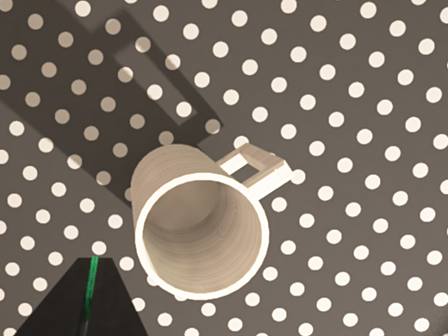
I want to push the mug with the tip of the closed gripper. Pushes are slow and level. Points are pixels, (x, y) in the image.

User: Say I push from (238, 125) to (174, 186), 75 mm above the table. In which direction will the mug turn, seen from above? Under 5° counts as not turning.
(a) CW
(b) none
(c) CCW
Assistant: c
